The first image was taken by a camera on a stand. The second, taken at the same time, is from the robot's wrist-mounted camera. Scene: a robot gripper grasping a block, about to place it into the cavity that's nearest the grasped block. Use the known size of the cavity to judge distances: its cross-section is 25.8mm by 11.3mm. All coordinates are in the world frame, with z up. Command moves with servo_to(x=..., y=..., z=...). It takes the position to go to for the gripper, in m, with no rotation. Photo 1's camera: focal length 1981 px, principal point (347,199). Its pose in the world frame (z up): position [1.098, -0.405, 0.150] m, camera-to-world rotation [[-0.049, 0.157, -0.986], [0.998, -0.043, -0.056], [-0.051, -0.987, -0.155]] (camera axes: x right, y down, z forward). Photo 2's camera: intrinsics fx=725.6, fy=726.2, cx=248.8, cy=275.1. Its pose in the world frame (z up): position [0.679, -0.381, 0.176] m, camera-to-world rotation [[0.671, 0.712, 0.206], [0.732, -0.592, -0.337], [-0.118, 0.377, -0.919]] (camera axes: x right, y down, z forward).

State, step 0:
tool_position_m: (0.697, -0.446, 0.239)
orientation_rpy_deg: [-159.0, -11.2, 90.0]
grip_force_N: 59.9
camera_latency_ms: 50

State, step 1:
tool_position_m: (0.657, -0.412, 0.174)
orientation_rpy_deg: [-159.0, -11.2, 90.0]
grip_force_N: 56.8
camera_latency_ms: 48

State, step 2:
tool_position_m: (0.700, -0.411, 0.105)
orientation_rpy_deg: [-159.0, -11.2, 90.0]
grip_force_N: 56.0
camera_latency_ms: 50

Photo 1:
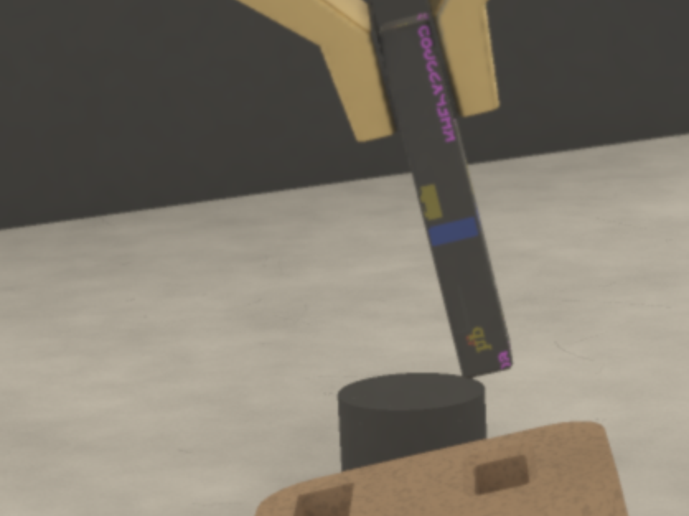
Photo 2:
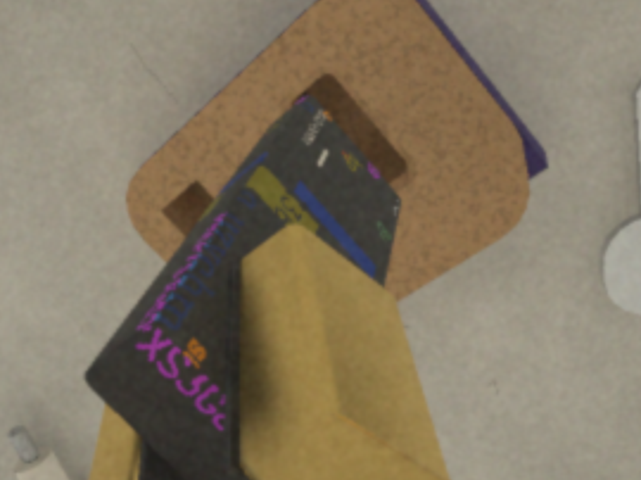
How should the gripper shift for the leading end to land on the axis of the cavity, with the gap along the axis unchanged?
servo_to(x=0.702, y=-0.414, z=0.104)
